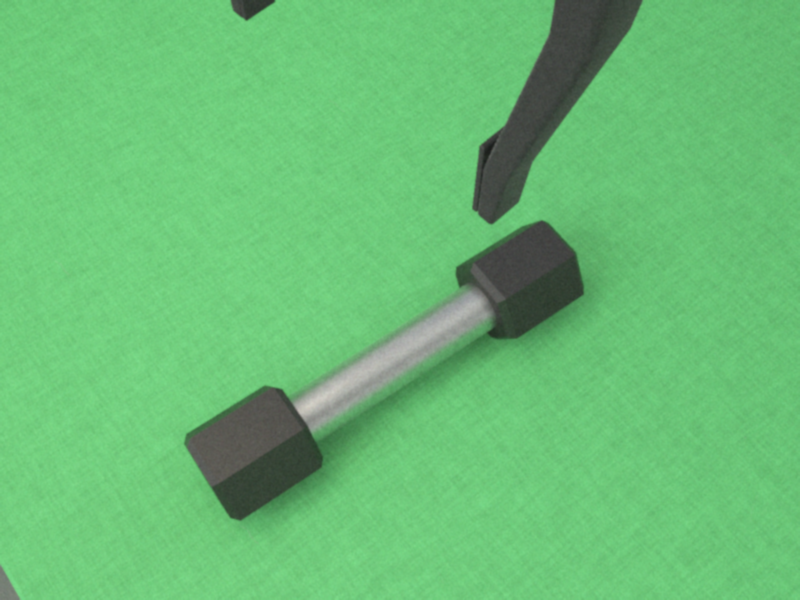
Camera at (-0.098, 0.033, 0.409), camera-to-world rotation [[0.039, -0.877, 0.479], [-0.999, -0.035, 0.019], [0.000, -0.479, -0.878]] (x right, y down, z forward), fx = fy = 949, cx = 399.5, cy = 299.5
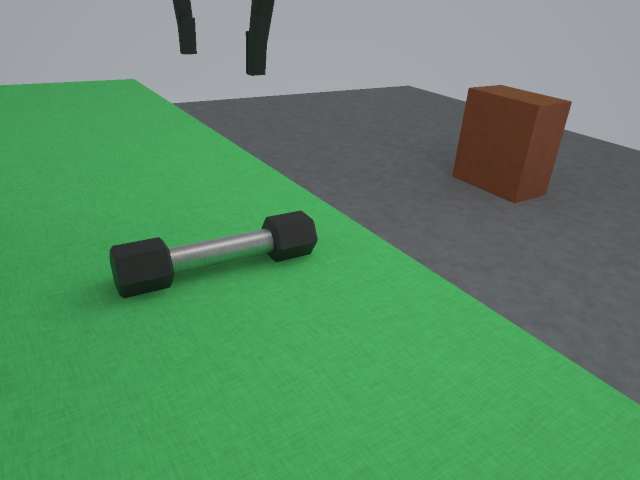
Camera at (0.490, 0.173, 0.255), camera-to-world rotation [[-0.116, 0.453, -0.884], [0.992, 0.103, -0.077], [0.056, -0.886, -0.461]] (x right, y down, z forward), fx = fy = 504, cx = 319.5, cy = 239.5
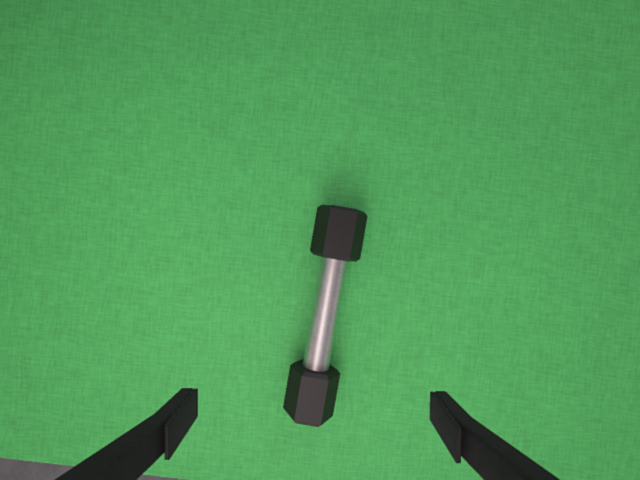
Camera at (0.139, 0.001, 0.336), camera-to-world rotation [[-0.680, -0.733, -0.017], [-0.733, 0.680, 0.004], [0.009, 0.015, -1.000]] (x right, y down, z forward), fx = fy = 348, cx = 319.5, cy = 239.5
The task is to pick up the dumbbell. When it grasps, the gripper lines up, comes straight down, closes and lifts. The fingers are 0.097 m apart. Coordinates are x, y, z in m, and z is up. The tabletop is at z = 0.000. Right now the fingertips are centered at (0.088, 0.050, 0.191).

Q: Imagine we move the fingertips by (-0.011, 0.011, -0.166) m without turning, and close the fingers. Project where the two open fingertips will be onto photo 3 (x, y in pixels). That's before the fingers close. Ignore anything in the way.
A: (261, 329) and (369, 331)

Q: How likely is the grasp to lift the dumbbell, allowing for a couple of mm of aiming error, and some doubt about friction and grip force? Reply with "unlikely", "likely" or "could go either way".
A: unlikely
